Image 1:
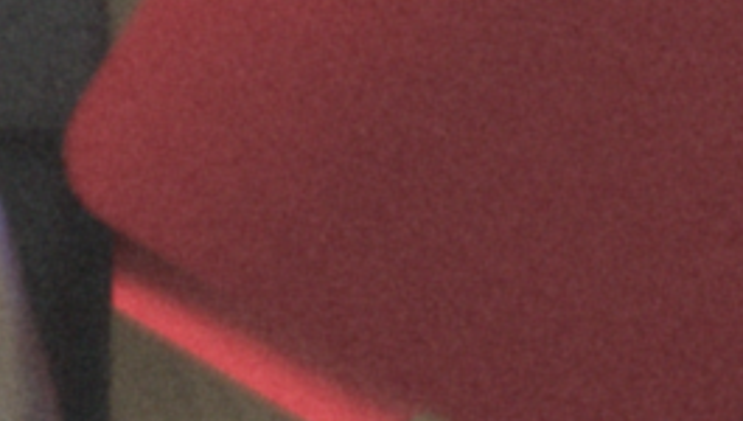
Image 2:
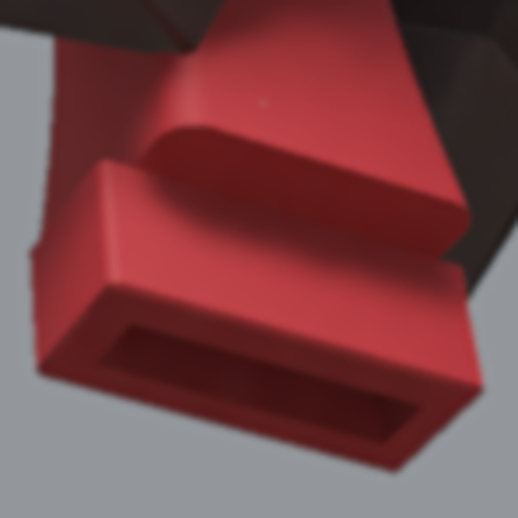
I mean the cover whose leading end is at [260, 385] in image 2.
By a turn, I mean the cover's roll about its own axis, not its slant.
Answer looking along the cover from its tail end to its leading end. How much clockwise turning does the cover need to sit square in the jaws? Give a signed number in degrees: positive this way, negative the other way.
-31
